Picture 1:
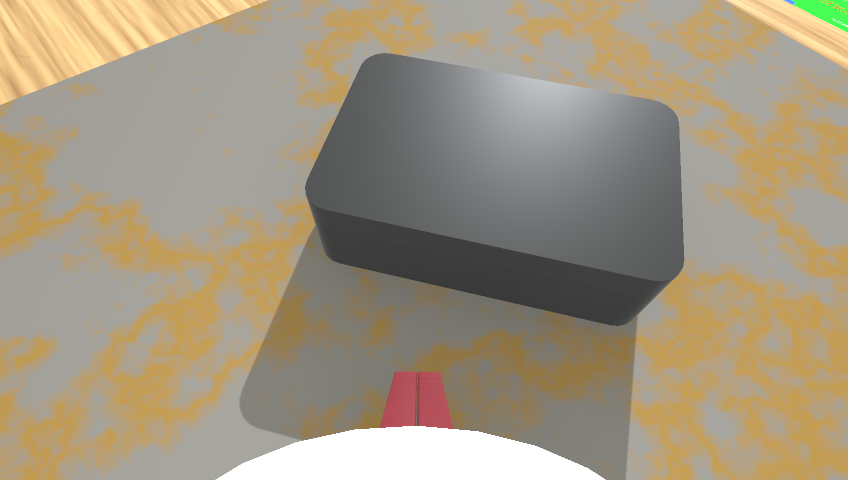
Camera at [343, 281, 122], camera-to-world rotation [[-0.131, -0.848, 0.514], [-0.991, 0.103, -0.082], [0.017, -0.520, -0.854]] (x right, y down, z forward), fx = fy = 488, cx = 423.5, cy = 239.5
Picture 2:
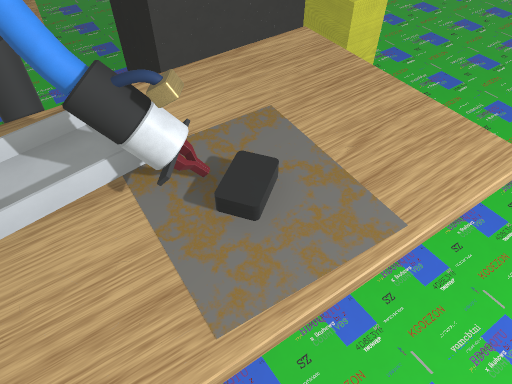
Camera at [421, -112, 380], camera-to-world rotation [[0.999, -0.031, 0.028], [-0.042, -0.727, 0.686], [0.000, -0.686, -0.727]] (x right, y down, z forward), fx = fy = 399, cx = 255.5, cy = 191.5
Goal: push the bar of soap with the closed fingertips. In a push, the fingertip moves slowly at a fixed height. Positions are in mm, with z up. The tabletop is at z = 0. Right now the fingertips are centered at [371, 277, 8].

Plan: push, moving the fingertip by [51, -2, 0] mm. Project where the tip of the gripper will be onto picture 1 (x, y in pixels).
[400, 212]

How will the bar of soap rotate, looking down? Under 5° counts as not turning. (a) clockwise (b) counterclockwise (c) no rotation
a

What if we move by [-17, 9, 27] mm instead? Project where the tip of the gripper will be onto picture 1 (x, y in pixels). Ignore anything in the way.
[375, 469]

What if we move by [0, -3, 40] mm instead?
[434, 332]

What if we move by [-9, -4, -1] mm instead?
[440, 432]

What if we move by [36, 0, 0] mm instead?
[400, 259]
